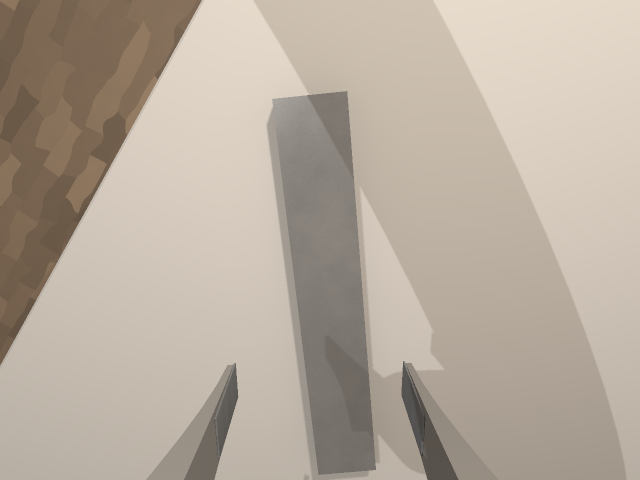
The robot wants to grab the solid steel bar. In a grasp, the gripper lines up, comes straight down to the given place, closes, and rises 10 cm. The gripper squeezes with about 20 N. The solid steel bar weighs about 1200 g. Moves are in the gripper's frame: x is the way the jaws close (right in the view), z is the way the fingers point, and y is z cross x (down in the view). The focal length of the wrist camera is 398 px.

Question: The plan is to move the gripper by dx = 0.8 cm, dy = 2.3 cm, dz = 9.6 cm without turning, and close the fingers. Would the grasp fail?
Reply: Yes

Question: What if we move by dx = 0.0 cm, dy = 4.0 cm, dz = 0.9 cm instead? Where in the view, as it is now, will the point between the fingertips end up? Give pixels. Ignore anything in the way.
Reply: (320, 448)

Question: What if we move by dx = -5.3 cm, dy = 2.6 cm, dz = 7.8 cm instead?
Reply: (227, 338)

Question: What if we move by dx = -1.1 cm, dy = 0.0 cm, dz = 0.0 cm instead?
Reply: (290, 379)
